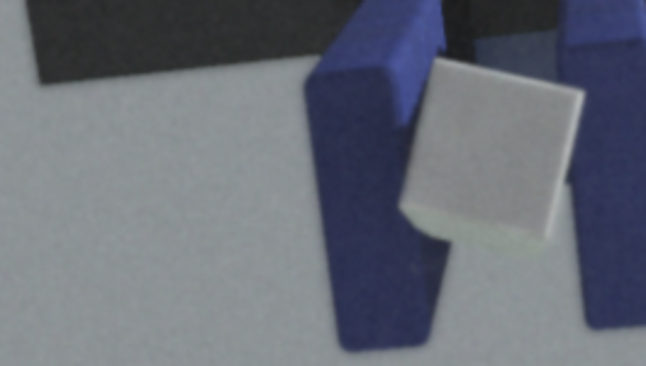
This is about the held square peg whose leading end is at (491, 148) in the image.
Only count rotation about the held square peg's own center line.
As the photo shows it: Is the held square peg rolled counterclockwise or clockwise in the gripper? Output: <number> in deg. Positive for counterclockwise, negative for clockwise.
-19
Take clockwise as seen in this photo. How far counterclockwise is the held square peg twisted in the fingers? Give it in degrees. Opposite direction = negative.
-19
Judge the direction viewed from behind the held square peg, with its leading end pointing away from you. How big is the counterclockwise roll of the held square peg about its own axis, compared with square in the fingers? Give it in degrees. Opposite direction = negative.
19
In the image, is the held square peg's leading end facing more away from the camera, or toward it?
toward
